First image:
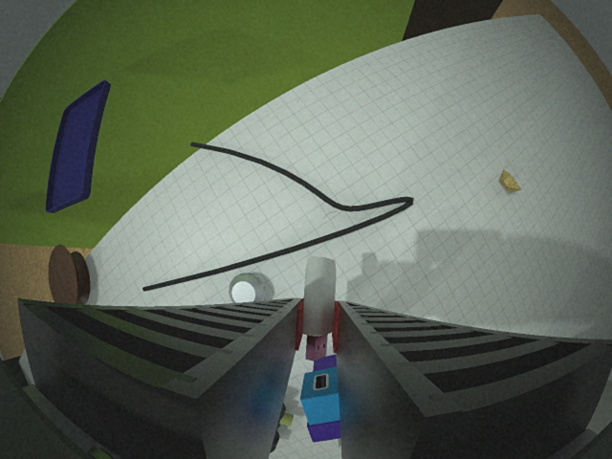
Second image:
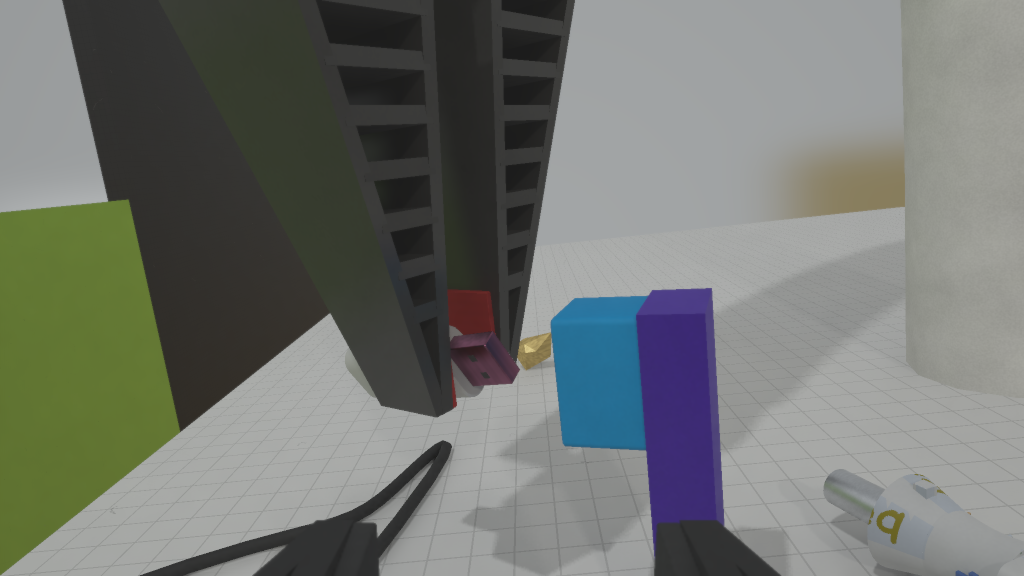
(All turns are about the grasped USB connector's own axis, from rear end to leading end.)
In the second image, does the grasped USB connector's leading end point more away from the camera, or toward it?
Toward
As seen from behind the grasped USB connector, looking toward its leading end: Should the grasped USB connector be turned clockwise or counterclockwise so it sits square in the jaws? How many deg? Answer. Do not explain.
Counterclockwise, 28°
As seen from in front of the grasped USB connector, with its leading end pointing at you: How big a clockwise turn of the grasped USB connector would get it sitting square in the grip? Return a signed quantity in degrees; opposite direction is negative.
28
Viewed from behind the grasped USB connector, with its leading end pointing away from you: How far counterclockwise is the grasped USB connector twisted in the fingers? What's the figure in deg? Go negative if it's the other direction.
-28
